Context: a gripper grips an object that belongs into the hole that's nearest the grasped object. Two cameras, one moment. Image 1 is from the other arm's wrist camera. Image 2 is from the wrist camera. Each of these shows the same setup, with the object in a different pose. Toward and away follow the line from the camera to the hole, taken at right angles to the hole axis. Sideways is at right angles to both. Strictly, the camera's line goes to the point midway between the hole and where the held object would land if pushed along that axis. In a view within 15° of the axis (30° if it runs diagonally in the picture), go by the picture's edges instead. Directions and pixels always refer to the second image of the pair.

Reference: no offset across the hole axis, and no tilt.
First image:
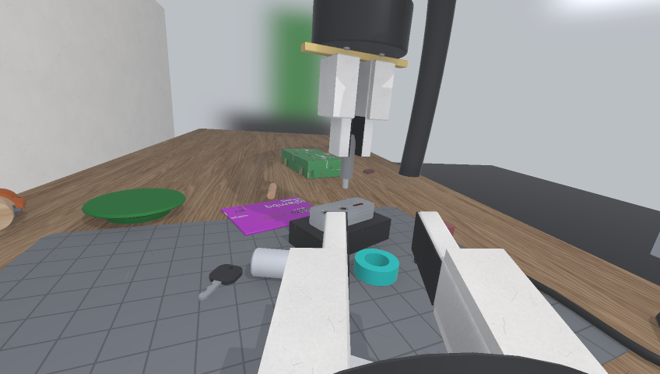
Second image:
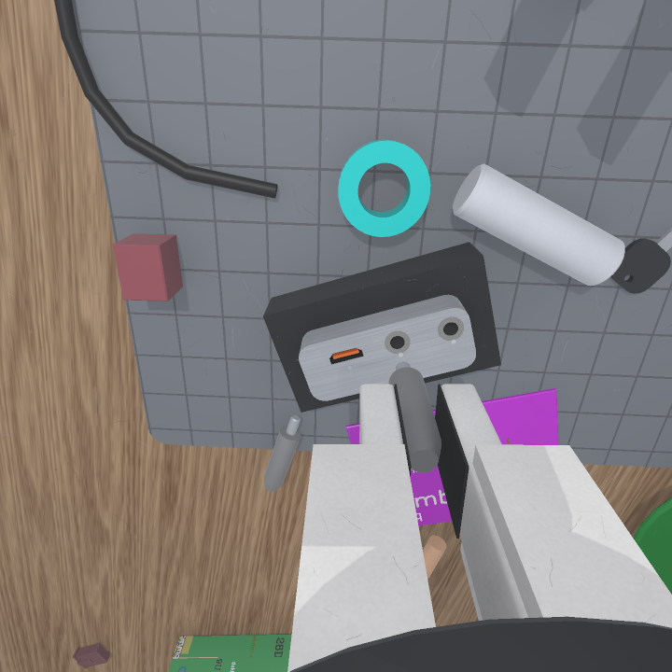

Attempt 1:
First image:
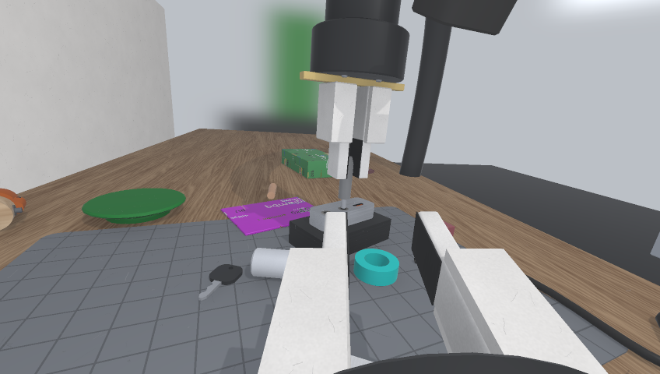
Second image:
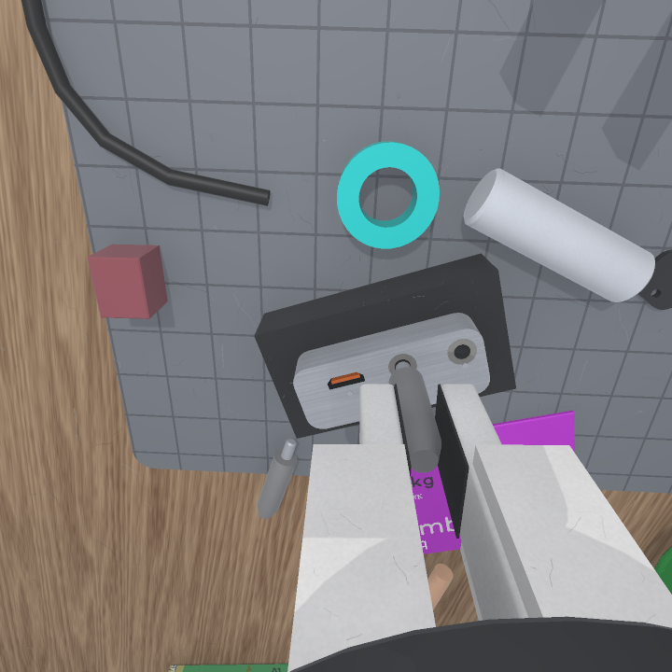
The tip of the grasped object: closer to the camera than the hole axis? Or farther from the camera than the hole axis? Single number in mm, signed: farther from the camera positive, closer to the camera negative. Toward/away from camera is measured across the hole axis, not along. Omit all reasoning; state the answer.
0
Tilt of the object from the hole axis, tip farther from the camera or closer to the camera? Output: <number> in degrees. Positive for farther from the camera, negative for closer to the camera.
0
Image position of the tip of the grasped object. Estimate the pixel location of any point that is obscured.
(402, 367)

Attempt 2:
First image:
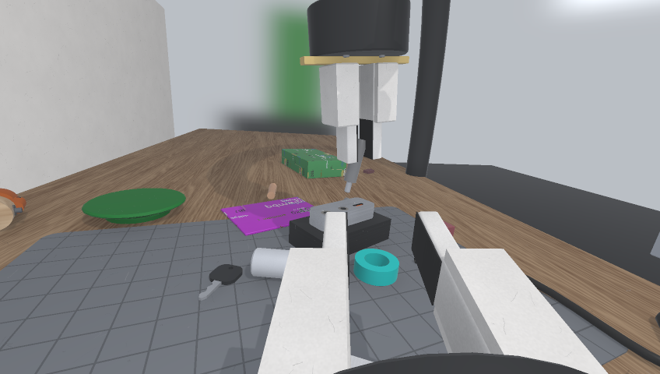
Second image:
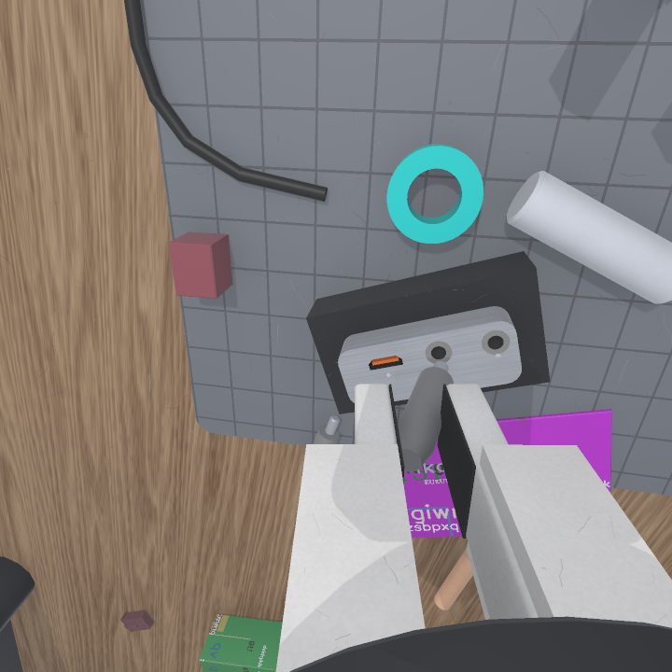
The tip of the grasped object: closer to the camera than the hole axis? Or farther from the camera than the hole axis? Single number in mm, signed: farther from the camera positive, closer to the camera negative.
-4
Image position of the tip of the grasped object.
(441, 366)

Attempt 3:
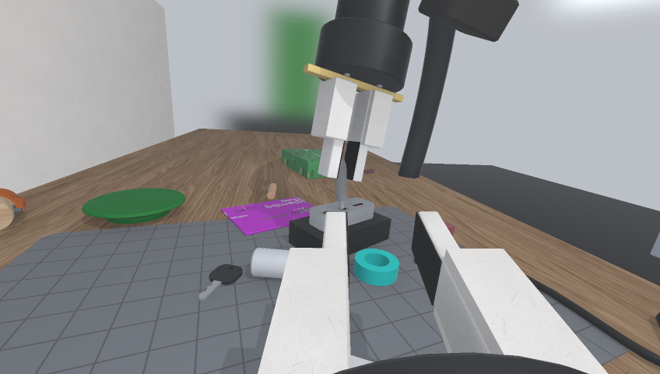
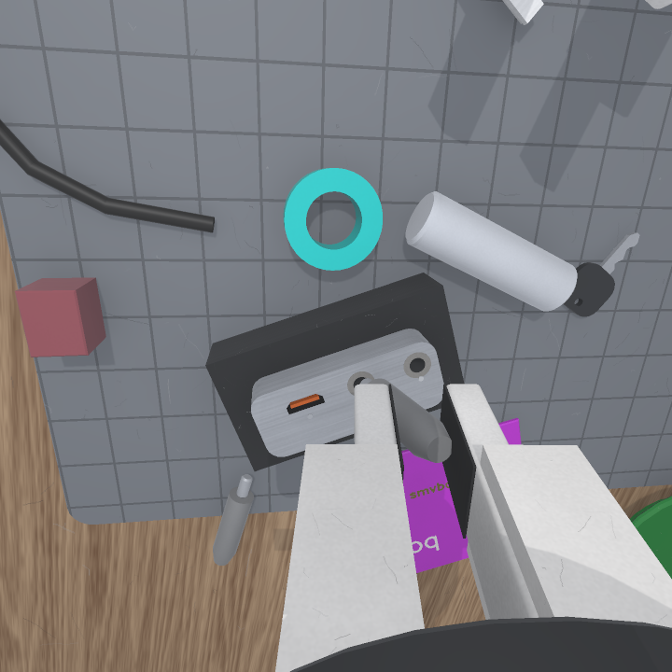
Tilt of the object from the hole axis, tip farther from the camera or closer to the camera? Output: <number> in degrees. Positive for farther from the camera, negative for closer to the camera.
1
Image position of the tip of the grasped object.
(365, 384)

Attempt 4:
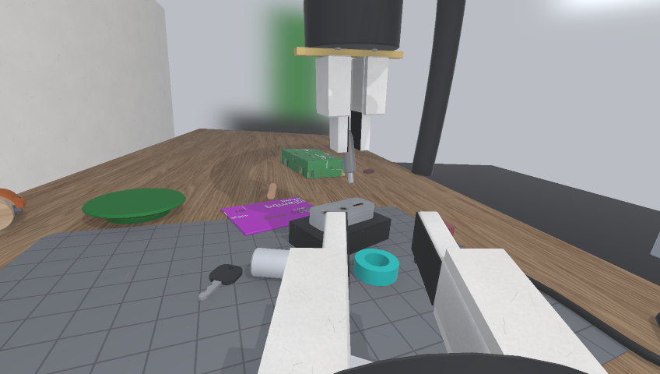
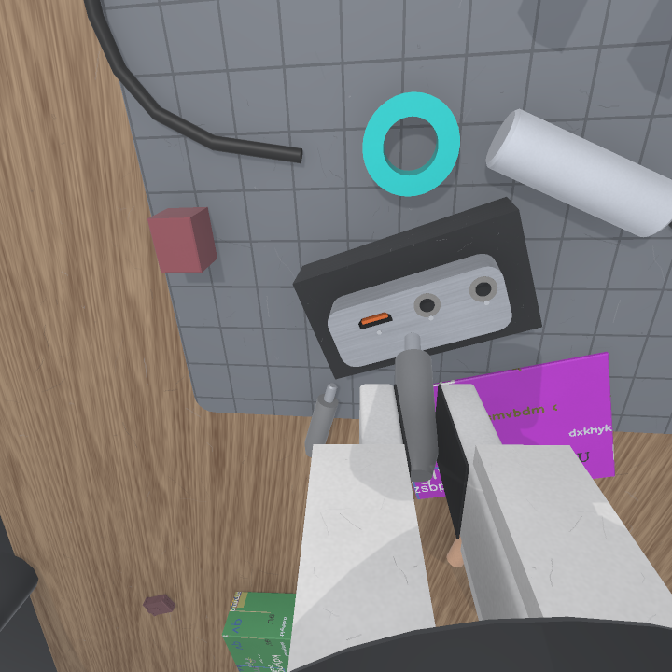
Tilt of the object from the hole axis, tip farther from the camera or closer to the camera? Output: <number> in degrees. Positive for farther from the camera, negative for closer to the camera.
-20
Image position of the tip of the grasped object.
(412, 336)
